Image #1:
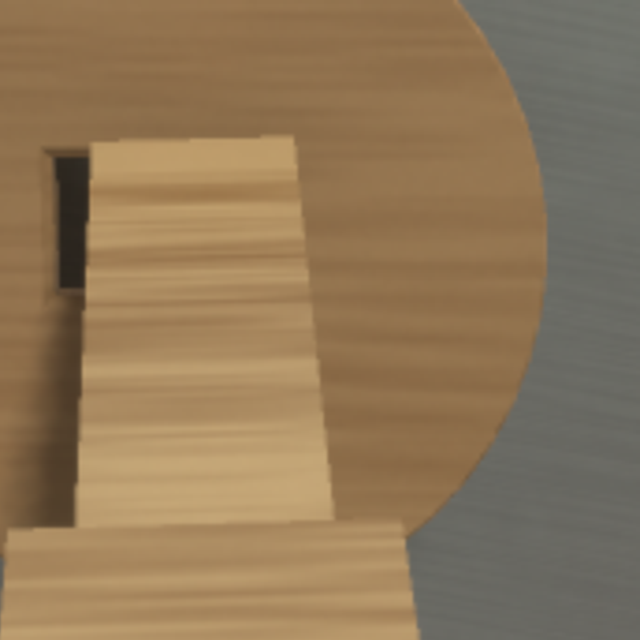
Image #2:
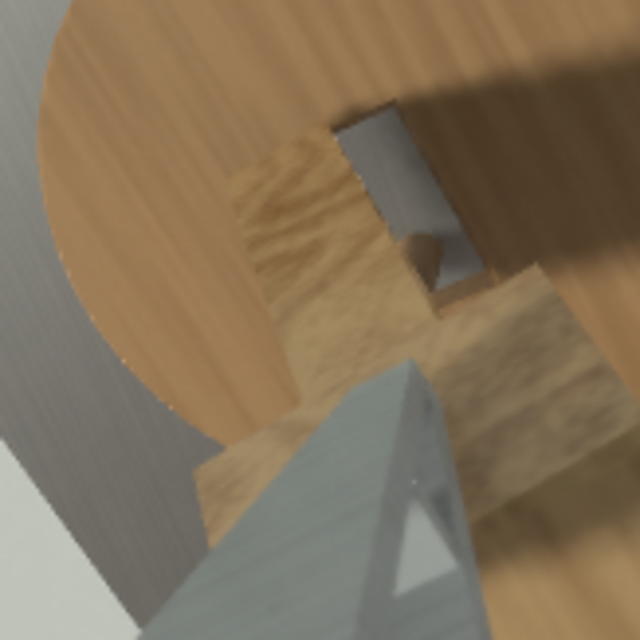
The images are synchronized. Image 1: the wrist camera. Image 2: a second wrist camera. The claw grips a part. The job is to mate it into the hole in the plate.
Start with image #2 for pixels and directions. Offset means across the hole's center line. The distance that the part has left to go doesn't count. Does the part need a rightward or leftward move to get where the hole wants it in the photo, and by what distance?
Rightward, 5.0 mm
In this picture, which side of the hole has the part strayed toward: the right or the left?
It has strayed toward the left.
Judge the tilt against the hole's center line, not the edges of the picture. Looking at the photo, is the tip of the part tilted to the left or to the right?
To the left.
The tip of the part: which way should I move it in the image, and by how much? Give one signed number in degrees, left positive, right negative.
-11°
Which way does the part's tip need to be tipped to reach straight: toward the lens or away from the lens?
Toward the lens, by 15°.
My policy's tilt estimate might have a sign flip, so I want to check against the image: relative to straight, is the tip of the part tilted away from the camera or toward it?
The tip is tilted away from the camera.
